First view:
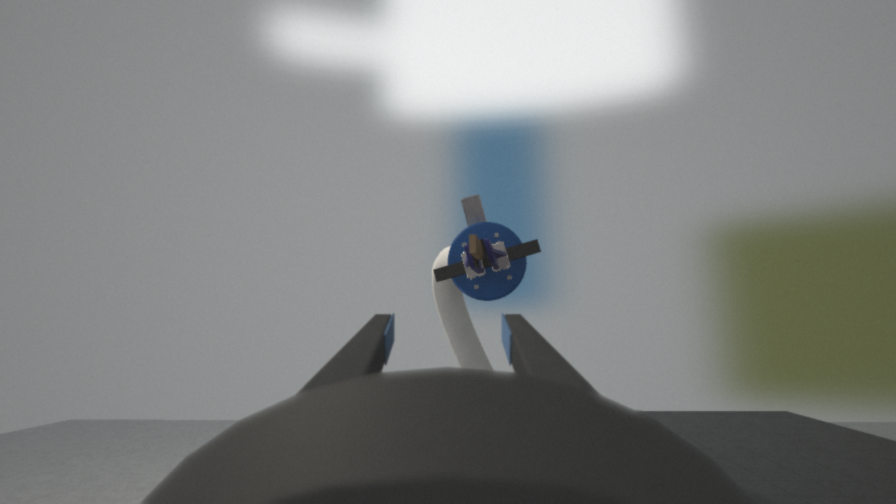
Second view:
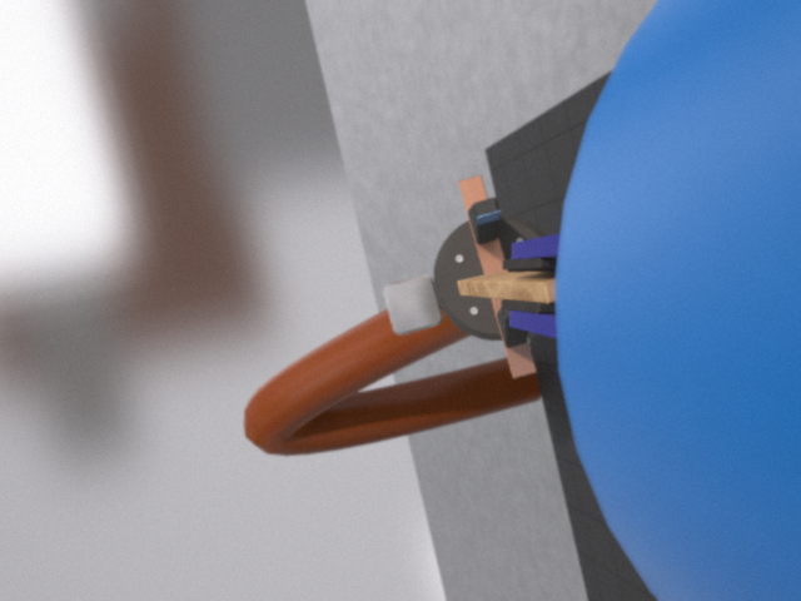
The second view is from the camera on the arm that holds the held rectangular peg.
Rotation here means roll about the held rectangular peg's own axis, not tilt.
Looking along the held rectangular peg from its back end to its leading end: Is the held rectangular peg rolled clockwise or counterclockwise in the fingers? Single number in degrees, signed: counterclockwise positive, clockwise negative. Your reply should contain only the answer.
14
